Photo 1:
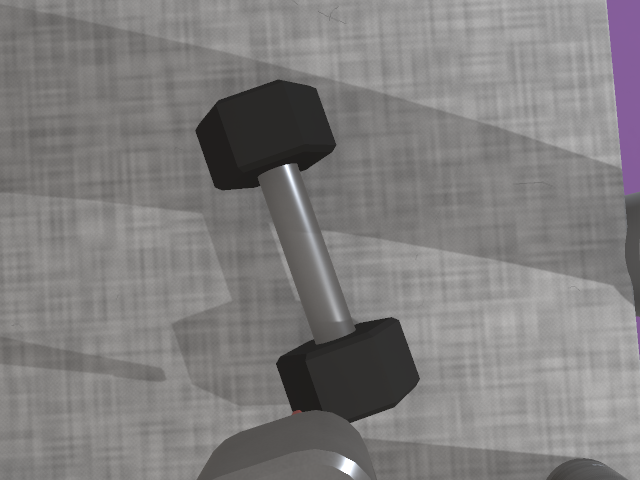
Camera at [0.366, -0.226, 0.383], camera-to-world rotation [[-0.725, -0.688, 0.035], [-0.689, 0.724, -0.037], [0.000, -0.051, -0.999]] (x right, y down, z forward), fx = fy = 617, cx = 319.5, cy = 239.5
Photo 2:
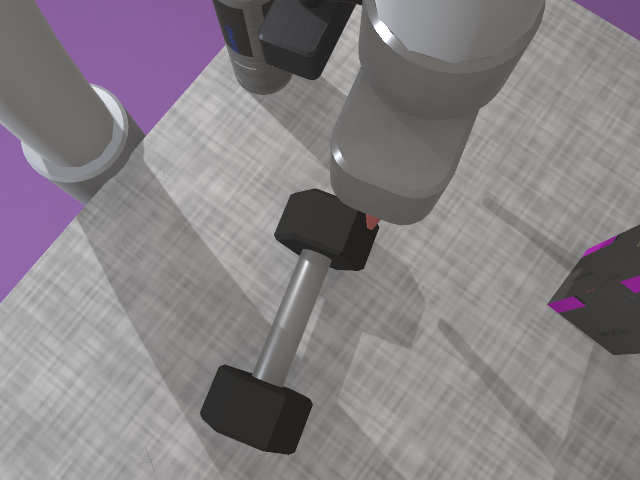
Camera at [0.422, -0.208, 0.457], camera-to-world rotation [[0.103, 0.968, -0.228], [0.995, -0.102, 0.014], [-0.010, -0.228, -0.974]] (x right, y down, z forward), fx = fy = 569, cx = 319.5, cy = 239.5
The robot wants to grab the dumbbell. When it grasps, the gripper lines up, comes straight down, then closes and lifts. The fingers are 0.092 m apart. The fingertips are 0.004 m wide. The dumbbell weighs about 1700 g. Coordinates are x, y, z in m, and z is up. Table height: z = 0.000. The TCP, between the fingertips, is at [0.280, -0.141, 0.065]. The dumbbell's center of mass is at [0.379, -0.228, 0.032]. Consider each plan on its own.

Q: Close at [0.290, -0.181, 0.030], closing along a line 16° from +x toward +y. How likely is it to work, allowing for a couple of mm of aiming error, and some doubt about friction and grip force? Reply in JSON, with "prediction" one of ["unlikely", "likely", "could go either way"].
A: {"prediction": "unlikely"}

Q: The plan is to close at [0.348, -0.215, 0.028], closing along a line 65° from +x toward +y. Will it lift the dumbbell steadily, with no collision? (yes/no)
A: no
